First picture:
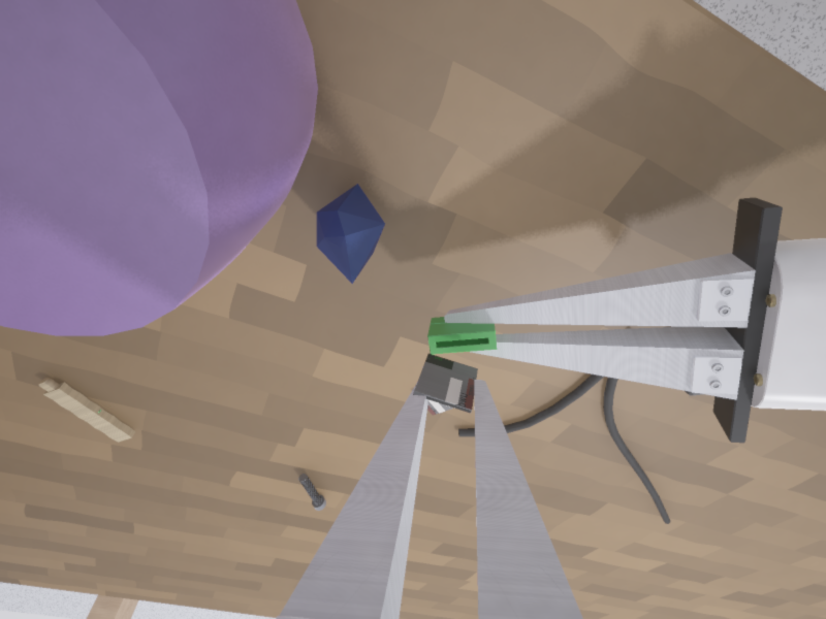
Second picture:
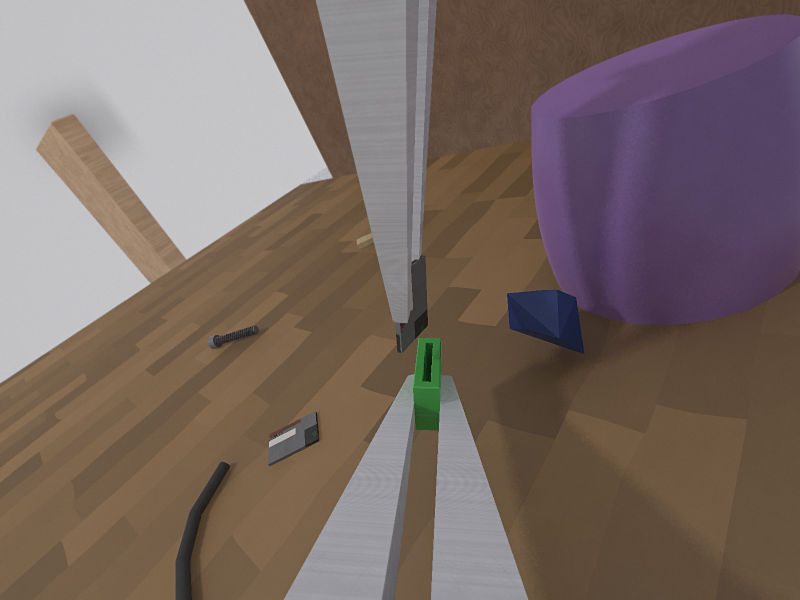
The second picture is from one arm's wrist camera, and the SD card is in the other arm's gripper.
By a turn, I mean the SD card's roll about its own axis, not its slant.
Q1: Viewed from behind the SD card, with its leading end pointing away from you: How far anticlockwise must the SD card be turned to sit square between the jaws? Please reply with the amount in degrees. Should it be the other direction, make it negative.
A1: 17
